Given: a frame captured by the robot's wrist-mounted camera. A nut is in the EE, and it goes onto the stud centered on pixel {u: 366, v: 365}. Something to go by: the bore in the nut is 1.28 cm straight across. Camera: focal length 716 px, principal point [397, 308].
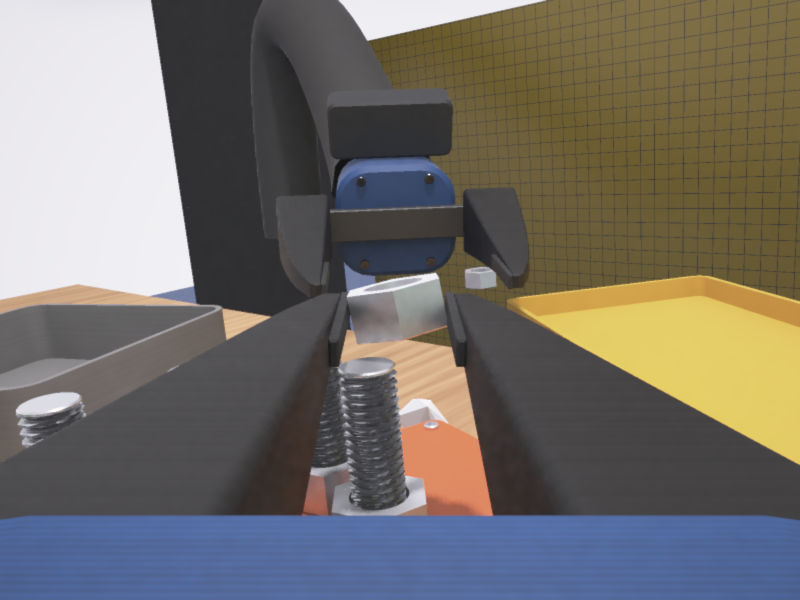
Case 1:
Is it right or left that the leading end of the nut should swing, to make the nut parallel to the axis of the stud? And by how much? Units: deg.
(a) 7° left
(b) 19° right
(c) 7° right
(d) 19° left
a

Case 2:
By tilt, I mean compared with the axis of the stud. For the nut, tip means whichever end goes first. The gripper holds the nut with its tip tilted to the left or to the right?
The tip is tilted to the right.

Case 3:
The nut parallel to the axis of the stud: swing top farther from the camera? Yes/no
No

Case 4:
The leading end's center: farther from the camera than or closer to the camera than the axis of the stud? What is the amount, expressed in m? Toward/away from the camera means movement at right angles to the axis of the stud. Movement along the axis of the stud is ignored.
Farther, 0.0103 m

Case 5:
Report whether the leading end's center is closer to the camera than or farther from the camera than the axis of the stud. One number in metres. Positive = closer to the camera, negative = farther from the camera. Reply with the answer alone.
-0.0103

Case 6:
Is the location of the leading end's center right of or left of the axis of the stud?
Right

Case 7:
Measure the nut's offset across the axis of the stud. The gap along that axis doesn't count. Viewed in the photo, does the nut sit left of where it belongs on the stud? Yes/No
No
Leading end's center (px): [402, 331]
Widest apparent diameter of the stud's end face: 57 px
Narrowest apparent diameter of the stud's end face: 17 px
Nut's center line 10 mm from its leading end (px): [392, 285]
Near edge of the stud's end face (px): [366, 374]
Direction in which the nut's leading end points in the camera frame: [0.20, 0.97, 0.14]
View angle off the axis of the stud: 73°
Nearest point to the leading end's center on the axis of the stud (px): [364, 347]
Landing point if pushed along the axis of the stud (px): [403, 347]
